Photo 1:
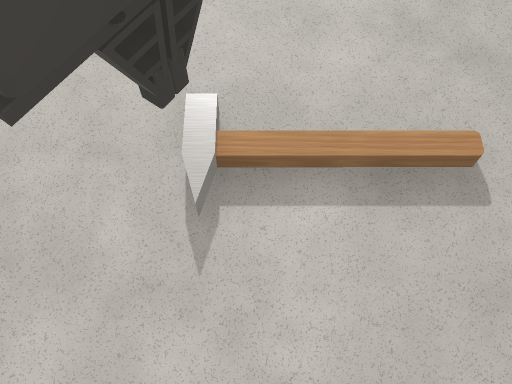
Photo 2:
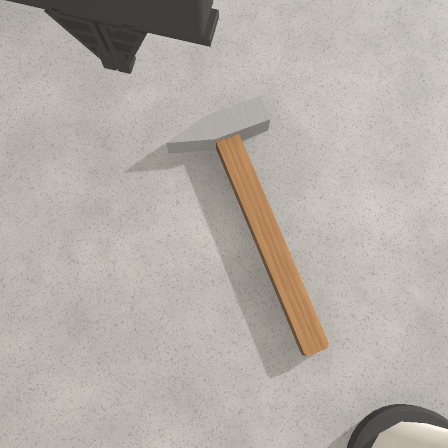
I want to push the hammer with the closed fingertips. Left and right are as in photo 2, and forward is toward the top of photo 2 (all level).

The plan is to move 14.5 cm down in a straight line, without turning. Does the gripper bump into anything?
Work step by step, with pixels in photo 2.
Path of the gripper's tip: (119, 63) to (152, 158)
Height above the table: 15.7 cm to 1.2 cm
Nothing is in the way.
Answer: No.
